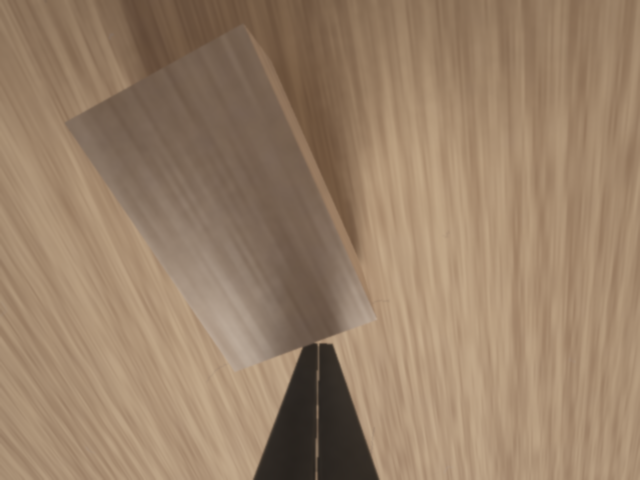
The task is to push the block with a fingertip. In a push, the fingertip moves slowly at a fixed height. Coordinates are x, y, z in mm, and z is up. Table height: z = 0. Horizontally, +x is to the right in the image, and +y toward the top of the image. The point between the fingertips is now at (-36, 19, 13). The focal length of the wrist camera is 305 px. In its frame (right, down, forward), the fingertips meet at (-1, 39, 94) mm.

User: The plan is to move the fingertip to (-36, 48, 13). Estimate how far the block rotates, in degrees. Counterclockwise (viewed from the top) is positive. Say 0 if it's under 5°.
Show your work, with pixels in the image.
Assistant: The push goes from (318, 364) to (320, 281).
In the image, it goes mostly up.
The center of mass is at (253, 213).
The push's line passes right of the center of mass.
Pushing up, right of the center of mass, turns it counterclockwise.
Answer: 12

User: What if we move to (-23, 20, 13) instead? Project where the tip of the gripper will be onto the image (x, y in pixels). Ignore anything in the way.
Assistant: (362, 360)

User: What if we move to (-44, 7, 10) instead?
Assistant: (294, 385)

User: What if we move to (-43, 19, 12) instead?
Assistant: (297, 362)
